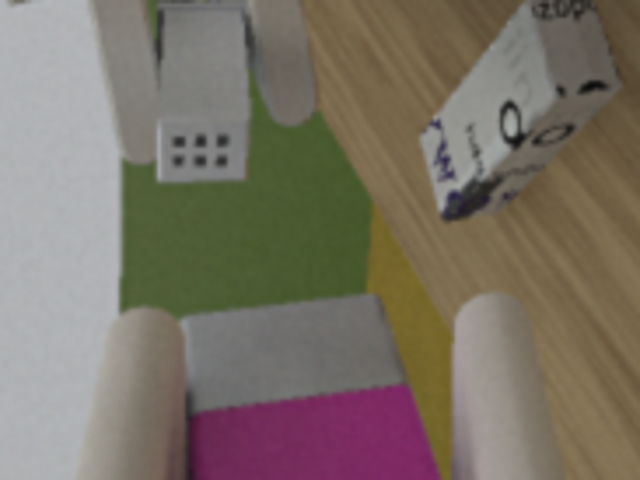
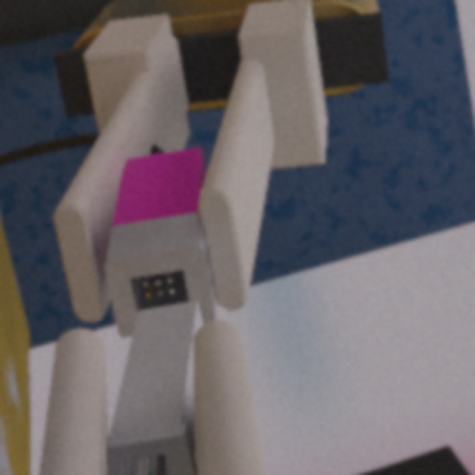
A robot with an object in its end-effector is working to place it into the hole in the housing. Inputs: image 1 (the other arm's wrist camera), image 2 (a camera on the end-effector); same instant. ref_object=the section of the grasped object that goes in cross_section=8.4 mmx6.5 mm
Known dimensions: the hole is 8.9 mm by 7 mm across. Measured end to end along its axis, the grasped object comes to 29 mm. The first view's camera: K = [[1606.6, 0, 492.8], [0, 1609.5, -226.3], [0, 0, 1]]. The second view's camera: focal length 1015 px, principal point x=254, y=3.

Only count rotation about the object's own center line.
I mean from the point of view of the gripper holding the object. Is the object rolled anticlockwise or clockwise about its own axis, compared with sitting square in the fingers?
anticlockwise

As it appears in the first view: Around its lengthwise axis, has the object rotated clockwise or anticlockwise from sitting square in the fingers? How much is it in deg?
clockwise, 12°

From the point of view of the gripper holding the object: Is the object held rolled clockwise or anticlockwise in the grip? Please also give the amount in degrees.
anticlockwise, 12°

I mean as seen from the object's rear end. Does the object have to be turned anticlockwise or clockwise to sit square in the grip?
clockwise

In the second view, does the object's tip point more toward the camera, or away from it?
away
